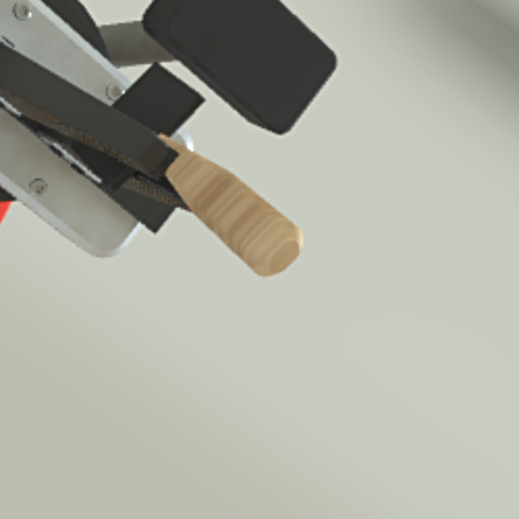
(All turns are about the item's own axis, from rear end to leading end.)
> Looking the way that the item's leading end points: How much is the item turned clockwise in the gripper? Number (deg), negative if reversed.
-4

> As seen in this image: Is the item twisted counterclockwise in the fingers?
no
